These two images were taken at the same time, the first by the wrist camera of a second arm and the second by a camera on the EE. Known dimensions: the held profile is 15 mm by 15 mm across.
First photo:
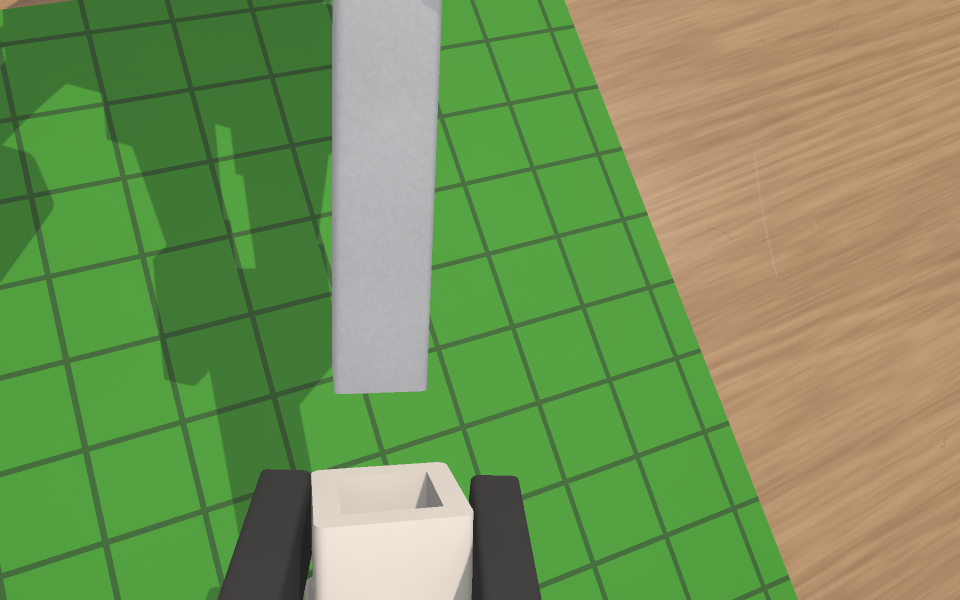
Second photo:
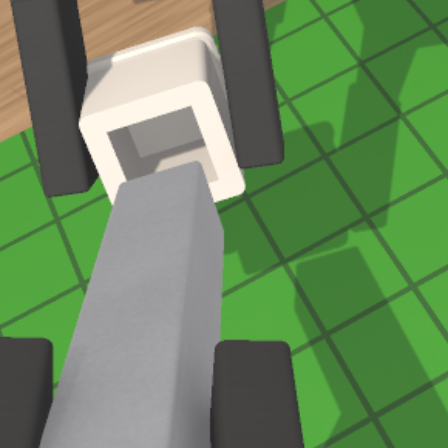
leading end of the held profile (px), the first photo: x=377, y=375
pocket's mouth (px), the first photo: x=387, y=491
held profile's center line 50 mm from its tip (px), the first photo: x=383, y=69
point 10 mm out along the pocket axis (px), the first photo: x=387, y=435
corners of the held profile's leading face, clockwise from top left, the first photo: x=331, y=360, x=415, y=358, x=427, y=391, x=334, y=394
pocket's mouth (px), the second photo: x=163, y=156
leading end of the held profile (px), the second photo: x=171, y=210
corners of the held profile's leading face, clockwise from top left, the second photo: x=116, y=184, x=199, y=159, x=225, y=236, x=144, y=261
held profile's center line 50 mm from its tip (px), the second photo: x=148, y=352
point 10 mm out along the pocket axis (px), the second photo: x=162, y=181
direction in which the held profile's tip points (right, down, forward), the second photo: [-0.04, -0.23, 0.97]
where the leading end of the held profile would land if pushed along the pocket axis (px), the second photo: x=172, y=155
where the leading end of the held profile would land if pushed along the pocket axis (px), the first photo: x=377, y=490
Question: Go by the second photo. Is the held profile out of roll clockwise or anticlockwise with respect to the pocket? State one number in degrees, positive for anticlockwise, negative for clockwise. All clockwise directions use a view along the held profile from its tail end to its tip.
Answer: -1
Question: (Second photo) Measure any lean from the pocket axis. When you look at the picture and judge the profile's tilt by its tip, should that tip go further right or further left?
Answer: The tip should go further left.
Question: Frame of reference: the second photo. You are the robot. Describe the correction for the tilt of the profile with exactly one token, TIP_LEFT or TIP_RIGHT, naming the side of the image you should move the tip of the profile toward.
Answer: TIP_LEFT
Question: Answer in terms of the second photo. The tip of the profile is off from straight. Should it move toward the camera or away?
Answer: toward
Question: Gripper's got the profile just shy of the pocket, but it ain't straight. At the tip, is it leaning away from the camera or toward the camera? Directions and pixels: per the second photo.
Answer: Away
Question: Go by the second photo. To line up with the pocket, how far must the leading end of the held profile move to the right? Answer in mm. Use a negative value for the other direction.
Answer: -1.7
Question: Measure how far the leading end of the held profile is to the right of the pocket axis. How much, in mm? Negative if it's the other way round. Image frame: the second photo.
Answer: 1.7
